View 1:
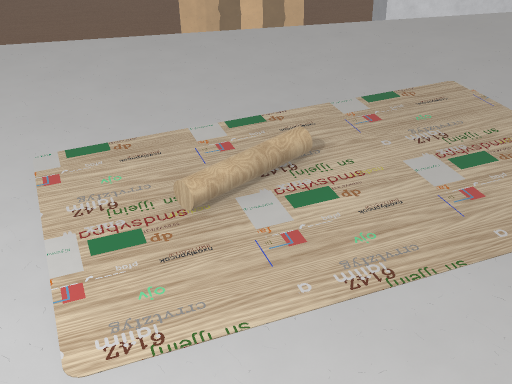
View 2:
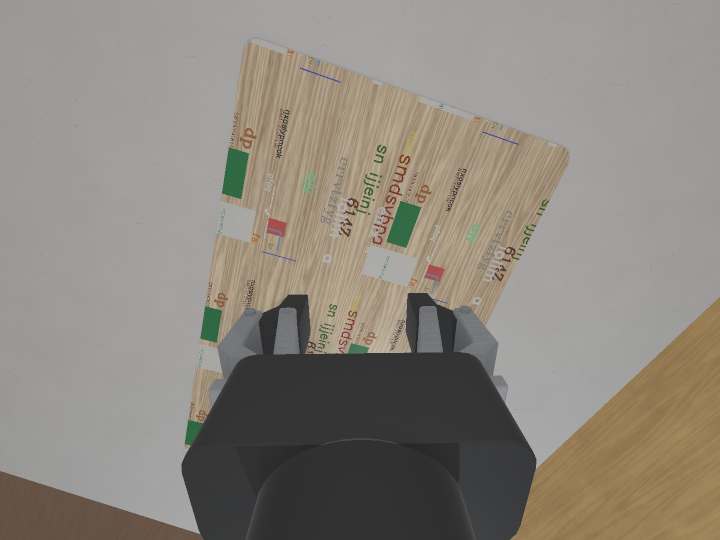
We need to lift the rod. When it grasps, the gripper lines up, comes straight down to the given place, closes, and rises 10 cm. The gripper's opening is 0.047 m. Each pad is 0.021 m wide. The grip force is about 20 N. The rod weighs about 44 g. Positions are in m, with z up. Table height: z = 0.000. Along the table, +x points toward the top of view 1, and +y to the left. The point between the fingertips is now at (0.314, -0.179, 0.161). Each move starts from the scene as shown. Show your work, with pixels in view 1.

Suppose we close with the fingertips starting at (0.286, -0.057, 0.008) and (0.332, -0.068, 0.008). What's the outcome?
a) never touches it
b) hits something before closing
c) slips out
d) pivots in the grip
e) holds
Open fingertips: (303, 154) and (311, 131)
Their height above the table: 0.008 m
Way in: a finger hits the rod at (292, 136).
Answer: b

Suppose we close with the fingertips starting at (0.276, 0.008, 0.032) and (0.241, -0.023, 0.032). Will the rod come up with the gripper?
Open fingertips: (229, 135) and (265, 154)
Their height above the table: 0.032 m
Way in: clear.
Between the pads: nothing. They close 0.006 m short of it.
Answer: No

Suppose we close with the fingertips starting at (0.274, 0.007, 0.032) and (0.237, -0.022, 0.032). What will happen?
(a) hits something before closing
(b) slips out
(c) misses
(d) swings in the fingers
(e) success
Open fingertips: (230, 137) and (265, 156)
Their height above the table: 0.032 m
Way in: clear.
Between the pads: nothing. They close 0.006 m short of it.
Answer: c
